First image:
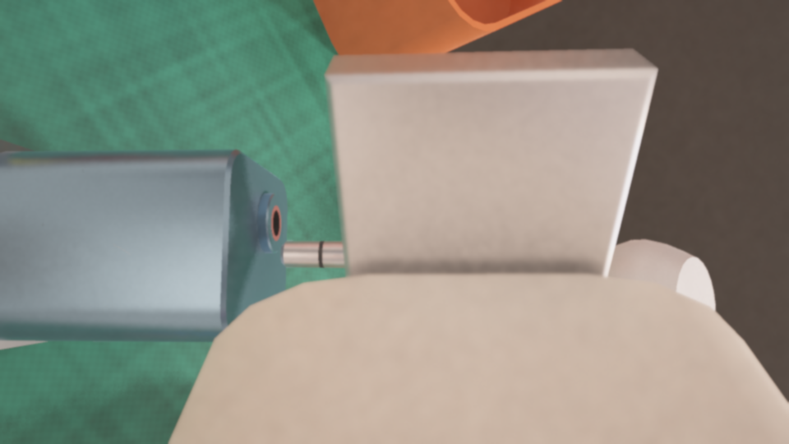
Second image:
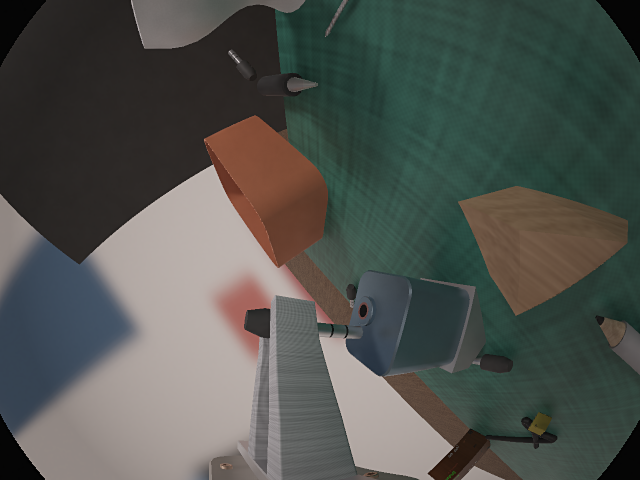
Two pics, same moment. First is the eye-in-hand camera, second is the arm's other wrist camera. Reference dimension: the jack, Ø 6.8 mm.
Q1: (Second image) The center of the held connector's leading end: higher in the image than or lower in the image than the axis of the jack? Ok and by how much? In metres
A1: lower, 0.0111 m
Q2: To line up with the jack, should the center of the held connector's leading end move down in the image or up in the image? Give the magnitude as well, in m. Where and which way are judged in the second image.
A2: up, 0.0111 m
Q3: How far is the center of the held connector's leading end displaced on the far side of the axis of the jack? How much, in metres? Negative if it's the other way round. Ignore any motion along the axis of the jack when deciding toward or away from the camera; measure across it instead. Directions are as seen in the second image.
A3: -0.0057
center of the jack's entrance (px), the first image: (276, 223)
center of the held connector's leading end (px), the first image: (282, 254)
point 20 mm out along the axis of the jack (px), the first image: (353, 222)
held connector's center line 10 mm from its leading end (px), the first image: (324, 254)
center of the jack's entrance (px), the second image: (363, 310)
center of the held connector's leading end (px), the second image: (360, 332)
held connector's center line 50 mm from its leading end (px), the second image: (255, 321)
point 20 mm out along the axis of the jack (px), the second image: (328, 306)
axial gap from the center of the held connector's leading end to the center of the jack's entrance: 0.0044 m
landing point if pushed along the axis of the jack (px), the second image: (367, 332)
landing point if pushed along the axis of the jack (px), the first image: (264, 254)
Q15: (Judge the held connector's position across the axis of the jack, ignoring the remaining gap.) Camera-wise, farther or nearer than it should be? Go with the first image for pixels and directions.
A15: Nearer
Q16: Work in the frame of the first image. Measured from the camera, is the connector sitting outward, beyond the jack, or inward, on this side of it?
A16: Inward
